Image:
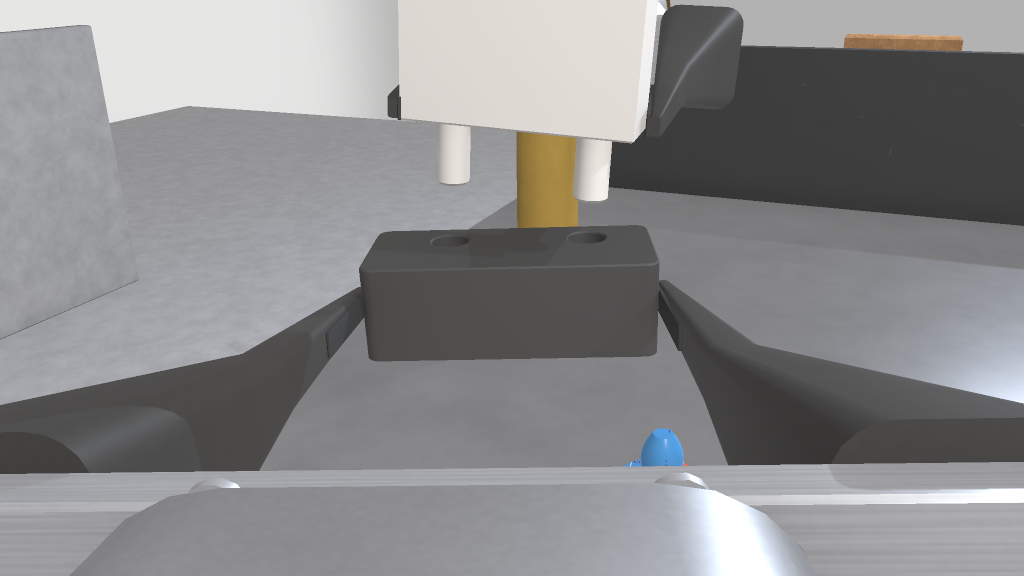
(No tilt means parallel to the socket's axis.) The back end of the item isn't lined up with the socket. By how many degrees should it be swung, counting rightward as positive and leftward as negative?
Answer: -4.3°
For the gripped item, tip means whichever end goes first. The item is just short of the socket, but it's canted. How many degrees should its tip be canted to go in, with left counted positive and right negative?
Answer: -4.3°
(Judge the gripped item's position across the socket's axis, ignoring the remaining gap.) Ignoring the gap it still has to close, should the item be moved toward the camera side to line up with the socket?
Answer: No
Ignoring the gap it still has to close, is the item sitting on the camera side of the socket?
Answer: Yes
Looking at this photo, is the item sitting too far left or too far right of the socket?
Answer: It's sitting too far right.
